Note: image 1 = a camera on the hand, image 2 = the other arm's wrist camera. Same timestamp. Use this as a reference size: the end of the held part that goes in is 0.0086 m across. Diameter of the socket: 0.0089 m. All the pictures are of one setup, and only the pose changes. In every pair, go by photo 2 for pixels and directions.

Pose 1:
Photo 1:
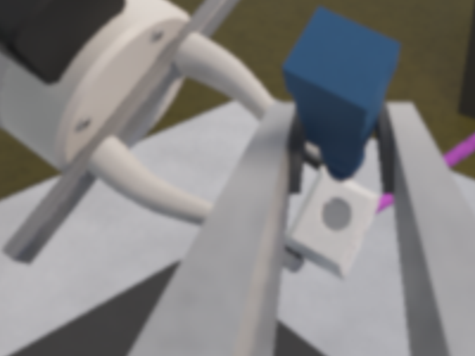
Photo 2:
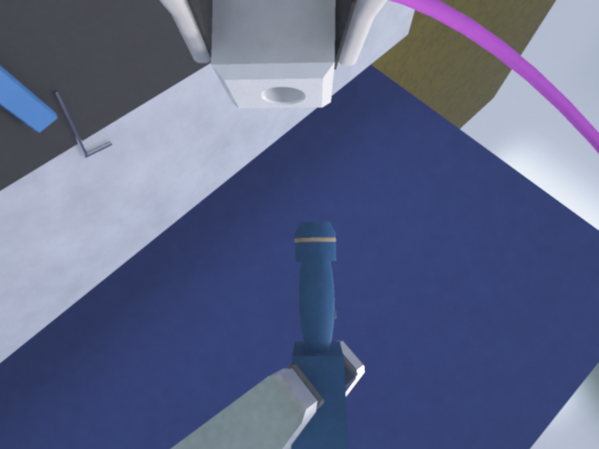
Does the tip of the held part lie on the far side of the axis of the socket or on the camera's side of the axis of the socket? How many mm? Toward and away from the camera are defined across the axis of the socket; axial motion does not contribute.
camera's side, 1.3 mm
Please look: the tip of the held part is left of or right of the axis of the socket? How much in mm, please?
right, 7.1 mm
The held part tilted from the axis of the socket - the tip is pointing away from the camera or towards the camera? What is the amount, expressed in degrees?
towards, 1°
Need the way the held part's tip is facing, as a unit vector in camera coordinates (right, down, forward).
[-0.02, -1.00, 0.03]
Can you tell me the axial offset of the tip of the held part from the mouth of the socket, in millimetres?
27.5 mm

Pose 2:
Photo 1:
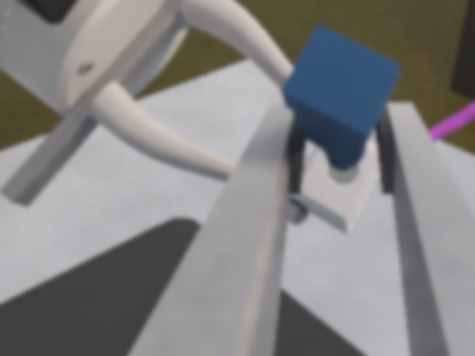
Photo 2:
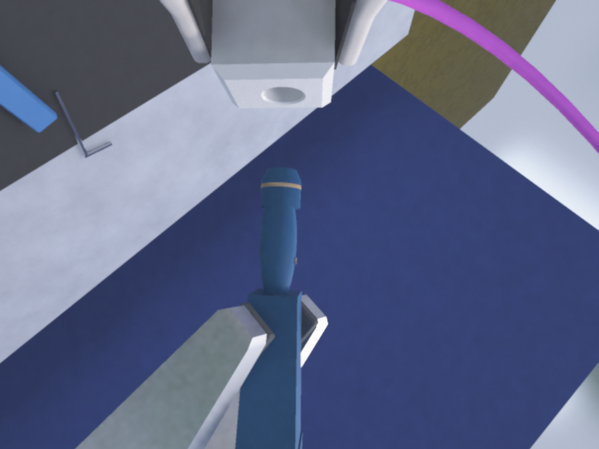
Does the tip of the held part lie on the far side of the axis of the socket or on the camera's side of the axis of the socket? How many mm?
camera's side, 0.1 mm
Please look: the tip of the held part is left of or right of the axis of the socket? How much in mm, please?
left, 0.1 mm
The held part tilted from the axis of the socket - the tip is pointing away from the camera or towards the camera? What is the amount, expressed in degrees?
towards, 1°
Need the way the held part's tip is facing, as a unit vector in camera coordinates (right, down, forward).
[0.04, -1.00, 0.03]
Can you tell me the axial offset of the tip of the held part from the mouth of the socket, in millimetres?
16.3 mm

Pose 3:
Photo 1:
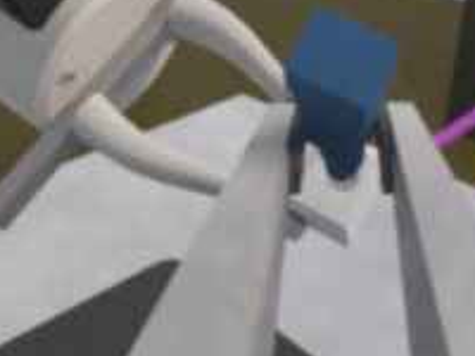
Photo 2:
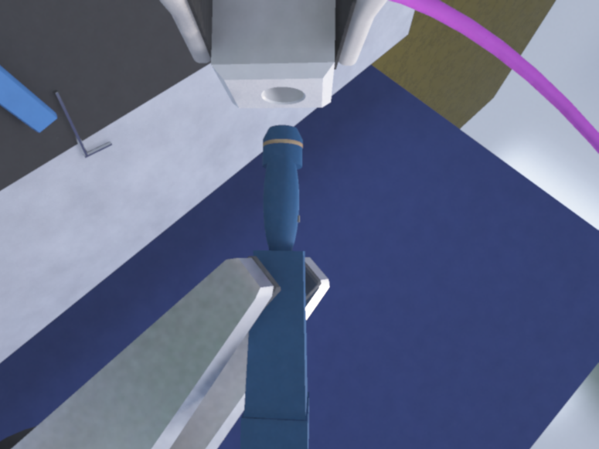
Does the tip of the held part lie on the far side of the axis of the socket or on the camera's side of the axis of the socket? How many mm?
0.0 mm
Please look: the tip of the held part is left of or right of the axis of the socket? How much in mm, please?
0.0 mm
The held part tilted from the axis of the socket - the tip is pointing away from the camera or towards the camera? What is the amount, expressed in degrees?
0°
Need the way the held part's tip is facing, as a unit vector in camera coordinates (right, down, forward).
[0.02, -1.00, 0.04]
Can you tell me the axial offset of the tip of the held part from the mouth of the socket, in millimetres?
7.3 mm
